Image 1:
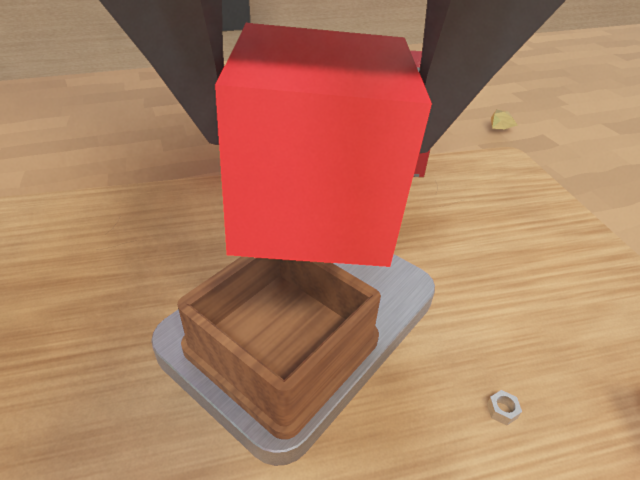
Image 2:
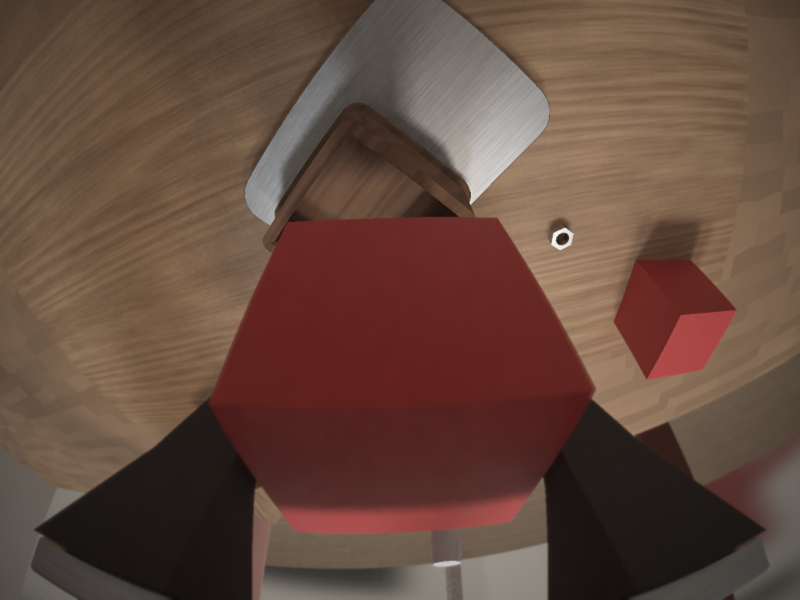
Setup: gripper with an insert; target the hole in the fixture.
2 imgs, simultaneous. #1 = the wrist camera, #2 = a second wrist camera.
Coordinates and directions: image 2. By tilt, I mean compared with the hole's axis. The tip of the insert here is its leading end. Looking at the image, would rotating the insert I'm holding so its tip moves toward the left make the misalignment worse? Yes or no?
Yes
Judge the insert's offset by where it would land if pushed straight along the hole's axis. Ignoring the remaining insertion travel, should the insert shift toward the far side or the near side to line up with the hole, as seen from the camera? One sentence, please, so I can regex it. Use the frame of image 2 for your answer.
It should shift toward the far side.
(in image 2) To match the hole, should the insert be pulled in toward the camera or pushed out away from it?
Pushed out
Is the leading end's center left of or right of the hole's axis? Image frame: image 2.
Right
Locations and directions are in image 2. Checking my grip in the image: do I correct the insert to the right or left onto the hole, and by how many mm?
Left, 9.1 mm
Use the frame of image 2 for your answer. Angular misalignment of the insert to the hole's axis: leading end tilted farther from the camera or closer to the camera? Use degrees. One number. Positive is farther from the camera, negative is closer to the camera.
1
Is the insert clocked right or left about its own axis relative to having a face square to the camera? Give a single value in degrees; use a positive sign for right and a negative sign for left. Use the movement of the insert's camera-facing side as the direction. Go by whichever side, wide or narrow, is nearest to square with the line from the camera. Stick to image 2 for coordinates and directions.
2
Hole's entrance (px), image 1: (281, 298)
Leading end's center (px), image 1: (311, 211)
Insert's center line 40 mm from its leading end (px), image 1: (323, 72)
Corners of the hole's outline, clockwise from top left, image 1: (189, 302), (278, 239), (369, 295), (284, 378)
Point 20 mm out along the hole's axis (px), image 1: (280, 255)
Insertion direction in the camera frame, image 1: [-0.04, 0.75, 0.66]
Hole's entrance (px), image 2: (365, 230)
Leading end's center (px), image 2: (394, 303)
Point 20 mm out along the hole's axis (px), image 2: (359, 265)
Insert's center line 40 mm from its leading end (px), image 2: (403, 469)
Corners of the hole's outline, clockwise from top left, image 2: (348, 134), (463, 221), (379, 307), (273, 242)
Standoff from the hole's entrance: 37.0 mm
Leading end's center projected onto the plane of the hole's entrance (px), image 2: (395, 228)
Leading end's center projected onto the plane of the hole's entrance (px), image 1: (308, 298)
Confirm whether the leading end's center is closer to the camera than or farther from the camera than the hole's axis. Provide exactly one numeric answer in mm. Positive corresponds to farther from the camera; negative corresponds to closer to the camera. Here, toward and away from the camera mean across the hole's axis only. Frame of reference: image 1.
0.2
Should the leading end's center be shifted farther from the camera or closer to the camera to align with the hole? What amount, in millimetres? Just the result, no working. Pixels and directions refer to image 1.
Closer, 0.2 mm
